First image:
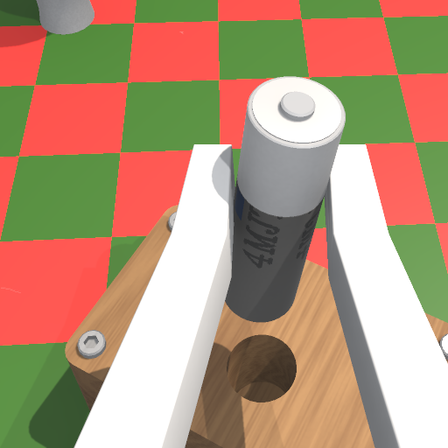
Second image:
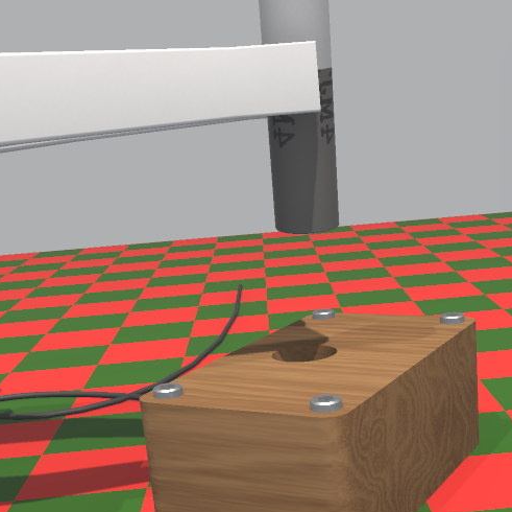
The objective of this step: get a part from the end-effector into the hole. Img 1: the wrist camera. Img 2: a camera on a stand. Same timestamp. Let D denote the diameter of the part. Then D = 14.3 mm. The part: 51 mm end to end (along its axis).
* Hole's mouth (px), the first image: x=261, y=367
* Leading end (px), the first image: x=258, y=289
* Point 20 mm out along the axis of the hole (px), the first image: x=262, y=324
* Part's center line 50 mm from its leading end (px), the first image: x=297, y=108
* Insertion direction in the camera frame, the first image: [-0.02, 0.67, 0.74]
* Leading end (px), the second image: x=307, y=227
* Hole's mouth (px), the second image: x=304, y=353
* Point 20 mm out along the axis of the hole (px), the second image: x=297, y=267
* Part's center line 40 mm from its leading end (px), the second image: x=295, y=36
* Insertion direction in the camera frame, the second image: [0.08, 0.95, 0.30]
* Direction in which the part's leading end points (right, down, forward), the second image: [0.05, 0.92, 0.40]
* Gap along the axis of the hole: 28.6 mm
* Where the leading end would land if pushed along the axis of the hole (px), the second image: x=317, y=351
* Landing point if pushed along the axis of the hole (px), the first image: x=258, y=354
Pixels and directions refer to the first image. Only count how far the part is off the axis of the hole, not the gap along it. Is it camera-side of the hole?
No.
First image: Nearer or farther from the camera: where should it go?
nearer
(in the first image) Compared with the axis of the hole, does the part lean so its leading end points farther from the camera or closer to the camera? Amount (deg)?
Closer, 1.2°
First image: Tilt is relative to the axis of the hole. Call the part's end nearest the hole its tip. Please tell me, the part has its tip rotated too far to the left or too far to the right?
Too far to the left.
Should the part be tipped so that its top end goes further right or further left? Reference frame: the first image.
left
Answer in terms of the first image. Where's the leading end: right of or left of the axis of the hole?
Left
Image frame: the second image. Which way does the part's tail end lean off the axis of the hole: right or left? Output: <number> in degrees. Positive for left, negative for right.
-1.1
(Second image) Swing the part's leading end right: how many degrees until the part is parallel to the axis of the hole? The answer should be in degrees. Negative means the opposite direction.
1.1
